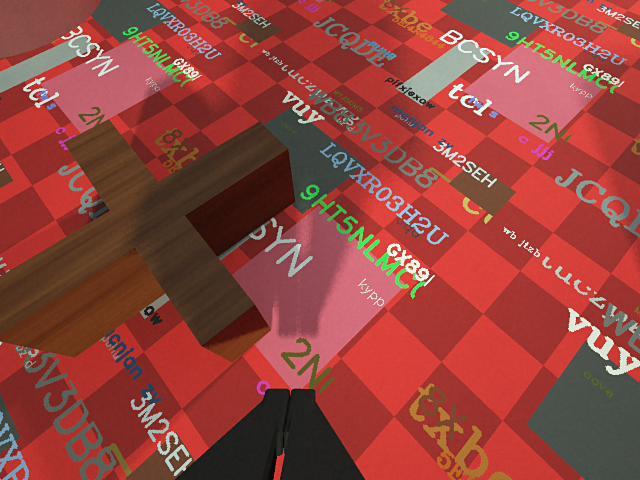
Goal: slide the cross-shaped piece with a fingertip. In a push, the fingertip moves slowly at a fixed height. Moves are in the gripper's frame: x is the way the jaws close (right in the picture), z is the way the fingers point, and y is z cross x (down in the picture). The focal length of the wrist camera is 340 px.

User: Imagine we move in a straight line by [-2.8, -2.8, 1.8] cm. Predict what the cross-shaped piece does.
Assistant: It slides along with almost no turn.

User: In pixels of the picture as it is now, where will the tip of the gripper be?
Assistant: [215, 292]

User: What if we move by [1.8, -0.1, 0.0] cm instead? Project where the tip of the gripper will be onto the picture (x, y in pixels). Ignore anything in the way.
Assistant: [347, 396]

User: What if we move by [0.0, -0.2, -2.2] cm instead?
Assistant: [281, 444]
